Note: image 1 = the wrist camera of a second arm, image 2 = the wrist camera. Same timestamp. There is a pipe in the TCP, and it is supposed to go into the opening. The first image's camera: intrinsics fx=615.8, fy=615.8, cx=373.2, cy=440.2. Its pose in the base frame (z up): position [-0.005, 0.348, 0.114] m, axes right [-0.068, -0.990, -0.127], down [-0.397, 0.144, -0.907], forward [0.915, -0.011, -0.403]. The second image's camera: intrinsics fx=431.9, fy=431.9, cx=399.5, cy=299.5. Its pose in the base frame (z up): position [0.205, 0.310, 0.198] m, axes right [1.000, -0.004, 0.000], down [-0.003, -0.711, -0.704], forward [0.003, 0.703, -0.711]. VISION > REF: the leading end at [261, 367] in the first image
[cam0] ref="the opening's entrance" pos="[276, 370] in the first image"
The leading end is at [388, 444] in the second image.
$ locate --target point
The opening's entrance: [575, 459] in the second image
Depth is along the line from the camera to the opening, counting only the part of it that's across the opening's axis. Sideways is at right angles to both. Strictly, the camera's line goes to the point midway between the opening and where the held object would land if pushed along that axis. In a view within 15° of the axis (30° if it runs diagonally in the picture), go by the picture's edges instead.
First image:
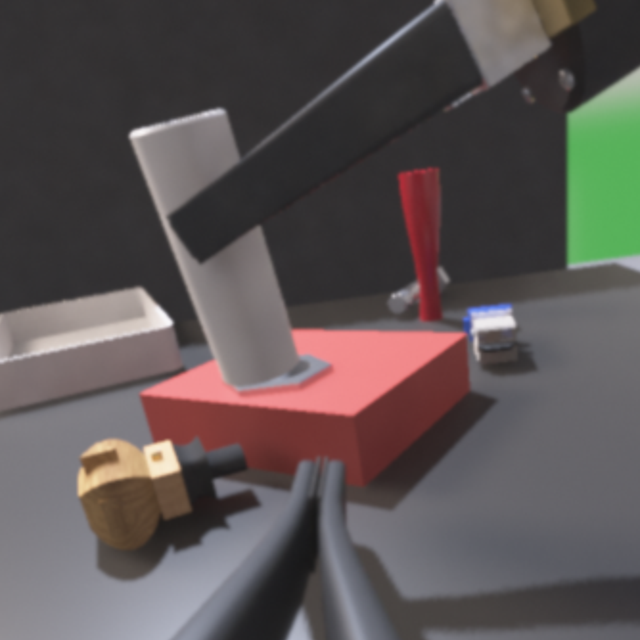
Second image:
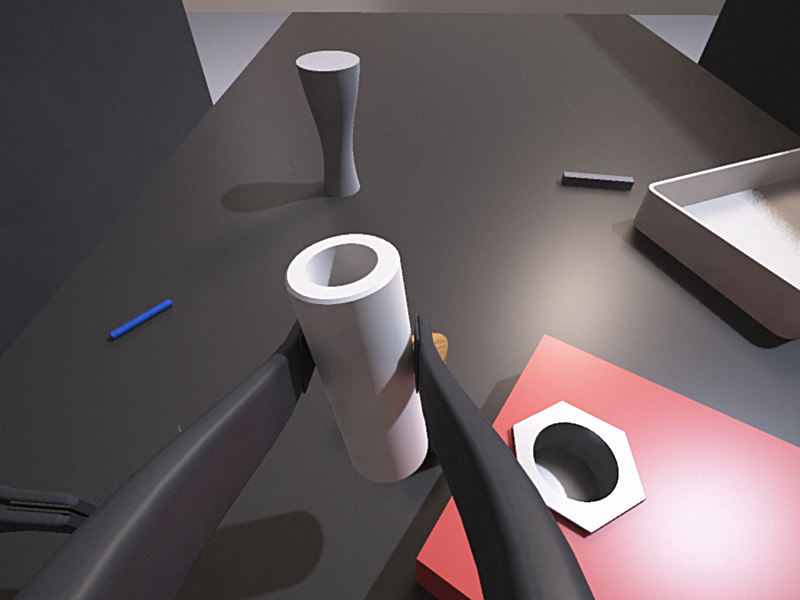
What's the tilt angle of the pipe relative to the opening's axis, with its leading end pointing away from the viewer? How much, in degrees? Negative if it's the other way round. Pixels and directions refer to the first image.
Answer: +6
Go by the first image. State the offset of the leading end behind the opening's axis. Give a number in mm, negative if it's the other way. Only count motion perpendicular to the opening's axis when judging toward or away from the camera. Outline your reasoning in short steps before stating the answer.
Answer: The first image: leading end at [261, 367], opening at [276, 370]
The second image: leading end at [388, 444], opening at [575, 459]
Let g be the gap along the axis, d the offset away from the first image's camera, and s the offset to the right in the first image
s ≈ -5.5 mm
In the first image it looks 1.9 mm out along the axis: 0.96 g + 0.27 d = 1.9
In the second image it looks -50.0 mm across the axis (right is positive): 0.63 d + 0.78 s = -50.0
Solving: g = 22.4 mm, d = -72.6 mm
Answer: -72.6
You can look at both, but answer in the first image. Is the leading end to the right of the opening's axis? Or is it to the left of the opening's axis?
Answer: Left
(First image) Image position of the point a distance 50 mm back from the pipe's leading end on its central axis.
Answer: [210, 219]
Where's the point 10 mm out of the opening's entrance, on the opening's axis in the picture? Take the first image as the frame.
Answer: [272, 349]
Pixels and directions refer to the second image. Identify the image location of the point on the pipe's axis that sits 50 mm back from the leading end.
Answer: [362, 344]
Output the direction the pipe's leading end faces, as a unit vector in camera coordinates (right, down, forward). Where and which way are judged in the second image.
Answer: [0.13, 0.76, 0.64]
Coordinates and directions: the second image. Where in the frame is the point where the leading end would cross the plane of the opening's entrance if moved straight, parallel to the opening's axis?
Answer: [389, 472]
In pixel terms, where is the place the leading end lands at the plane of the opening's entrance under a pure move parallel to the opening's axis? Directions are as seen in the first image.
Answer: [274, 427]
